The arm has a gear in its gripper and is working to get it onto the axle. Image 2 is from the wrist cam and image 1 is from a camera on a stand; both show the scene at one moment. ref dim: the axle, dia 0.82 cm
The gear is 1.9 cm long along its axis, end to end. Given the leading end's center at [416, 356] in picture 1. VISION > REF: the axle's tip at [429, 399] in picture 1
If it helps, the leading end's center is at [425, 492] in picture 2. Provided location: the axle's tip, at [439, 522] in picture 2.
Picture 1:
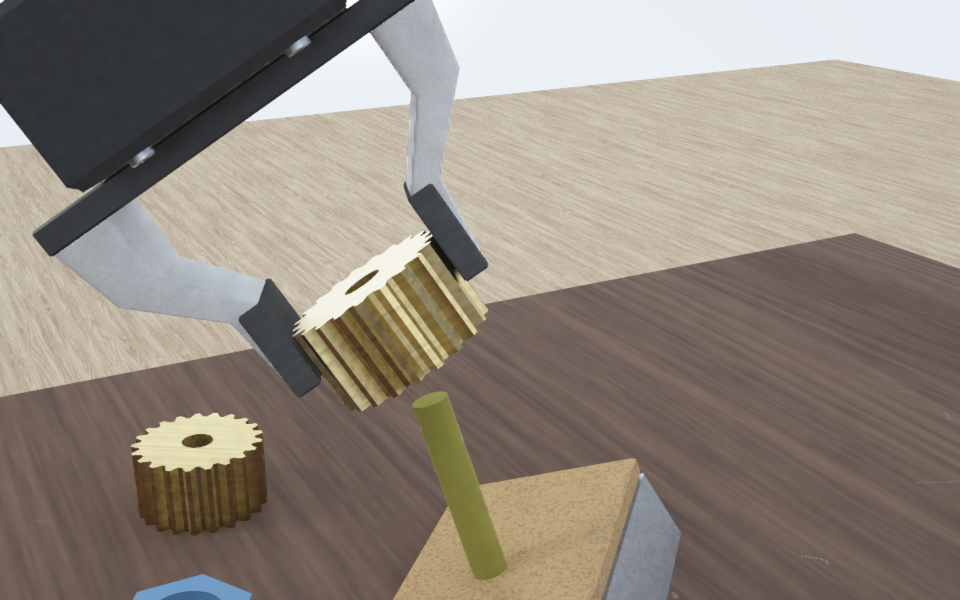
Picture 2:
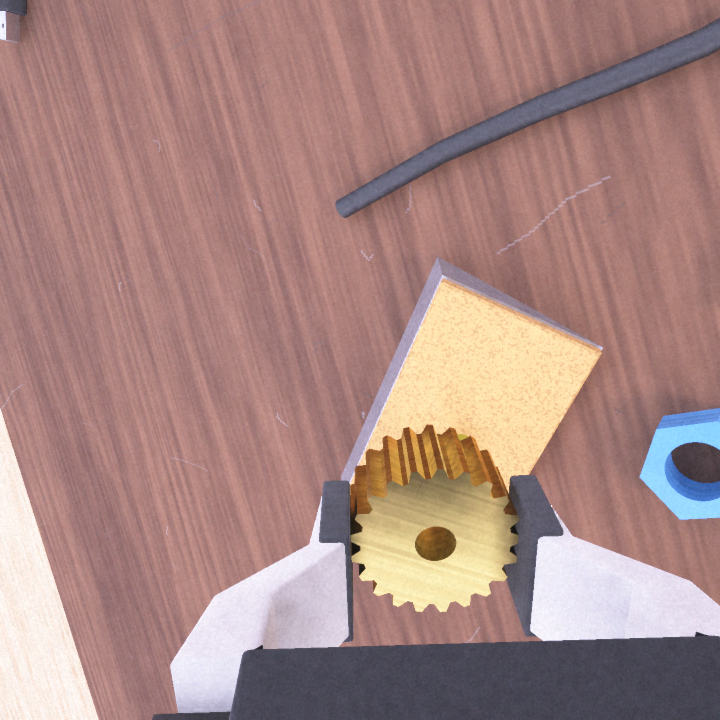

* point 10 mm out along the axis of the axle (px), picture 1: [415, 358]
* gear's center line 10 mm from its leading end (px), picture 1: [388, 317]
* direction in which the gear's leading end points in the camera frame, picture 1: [0.56, 0.79, 0.24]
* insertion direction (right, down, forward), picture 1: [0.31, 0.92, 0.25]
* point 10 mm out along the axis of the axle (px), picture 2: [433, 545]
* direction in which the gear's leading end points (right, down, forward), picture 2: [-0.01, -0.36, 0.93]
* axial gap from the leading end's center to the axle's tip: 15.5 mm
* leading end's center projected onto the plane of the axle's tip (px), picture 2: [436, 460]
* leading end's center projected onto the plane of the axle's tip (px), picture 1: [441, 425]
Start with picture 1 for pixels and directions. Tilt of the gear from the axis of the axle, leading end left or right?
right
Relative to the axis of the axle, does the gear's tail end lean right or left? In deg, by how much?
16° left
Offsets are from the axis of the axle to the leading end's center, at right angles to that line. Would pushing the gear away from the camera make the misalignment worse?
No
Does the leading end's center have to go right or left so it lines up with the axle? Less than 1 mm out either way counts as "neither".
neither
